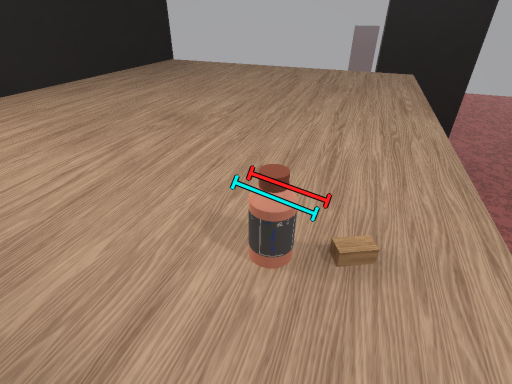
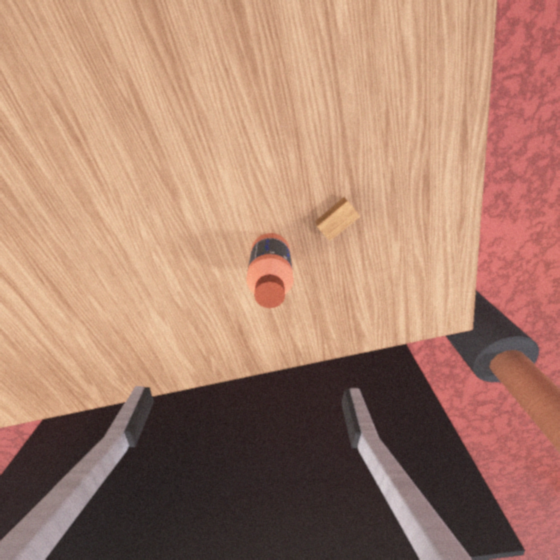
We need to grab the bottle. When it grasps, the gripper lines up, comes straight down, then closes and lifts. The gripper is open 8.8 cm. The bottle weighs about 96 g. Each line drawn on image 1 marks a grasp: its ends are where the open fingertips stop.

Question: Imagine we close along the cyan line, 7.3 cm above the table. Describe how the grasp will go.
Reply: It's held firmly, and lifts cleanly.
